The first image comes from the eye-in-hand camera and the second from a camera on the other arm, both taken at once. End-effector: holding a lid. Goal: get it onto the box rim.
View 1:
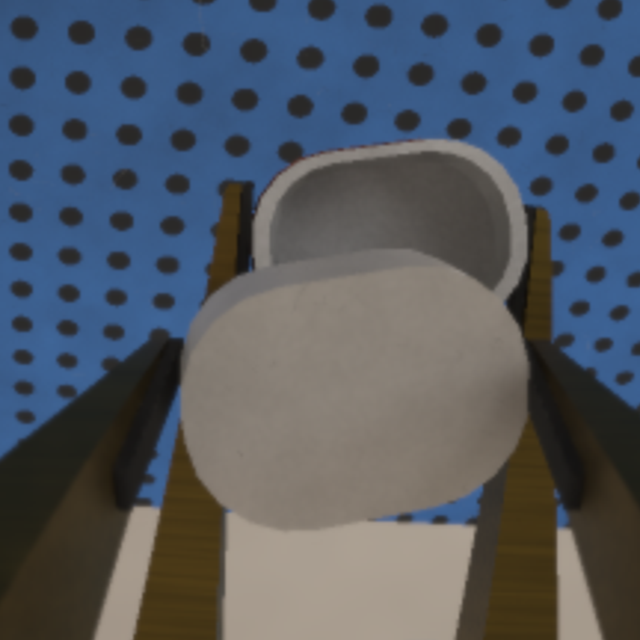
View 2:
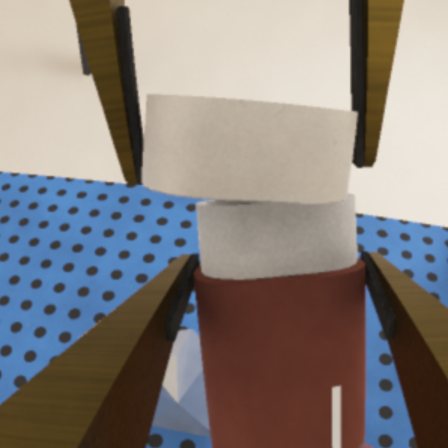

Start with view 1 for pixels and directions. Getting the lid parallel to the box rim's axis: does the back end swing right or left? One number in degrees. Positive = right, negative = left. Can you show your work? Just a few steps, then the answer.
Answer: Leading end at [338, 366]
10 mm back along its center line: [351, 388]
If it were straight, that would be at [338, 377]
The difference has a component of 13.4 px right
At about 9.41 px/mm, that's 13.4 / 9.41 = 1.4 mm
Its back end leans asin(1.4 / 10) = 8° that way, so its leading end points left
Answer: -8
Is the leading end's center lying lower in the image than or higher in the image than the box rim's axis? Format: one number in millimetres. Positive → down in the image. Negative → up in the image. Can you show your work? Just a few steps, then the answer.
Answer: Leading end at [338, 366], box rim at [391, 239]
Gap along the axis ≈ 3.2 mm
Pushed straight on, it lands at [338, 363]
Its miss has a component of 124.1 px down in the image
Scale that way ≈ 8.42 px/mm
Offset = 124.1 / 8.42 = 14.7 mm
Answer: 14.7
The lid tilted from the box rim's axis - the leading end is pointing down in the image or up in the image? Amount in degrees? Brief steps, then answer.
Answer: Leading end at [338, 366]
10 mm back along its center line: [351, 388]
If it were straight, that would be at [338, 377]
The difference has a component of 11.4 px down in the image
At about 9.33 px/mm, that's 11.4 / 9.33 = 1.2 mm
Its back end leans asin(1.2 / 10) = 7° that way, so its leading end points up in the image
Answer: 7 degrees up
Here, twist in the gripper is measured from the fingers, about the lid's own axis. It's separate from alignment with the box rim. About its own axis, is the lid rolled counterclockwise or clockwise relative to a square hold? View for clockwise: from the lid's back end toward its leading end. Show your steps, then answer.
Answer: Across its leading end, its midline runs from [184, 393] to [487, 340]
Square in the fingers, that would run from [181, 372] to [487, 361]
So it's rolled about 8° counterclockwise
Answer: counterclockwise
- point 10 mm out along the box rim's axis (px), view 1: [396, 238]
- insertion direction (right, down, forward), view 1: [-0.01, -0.12, 0.99]
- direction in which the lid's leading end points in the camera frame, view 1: [-0.15, -0.24, 0.96]
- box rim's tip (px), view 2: [275, 198]
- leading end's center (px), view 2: [244, 187]
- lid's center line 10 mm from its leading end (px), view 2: [249, 131]
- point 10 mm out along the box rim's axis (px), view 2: [272, 149]
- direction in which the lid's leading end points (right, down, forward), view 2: [-0.09, 0.95, 0.31]
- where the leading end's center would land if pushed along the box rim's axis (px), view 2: [246, 205]
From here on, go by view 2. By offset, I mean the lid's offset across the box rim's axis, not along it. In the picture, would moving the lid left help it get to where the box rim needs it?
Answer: No
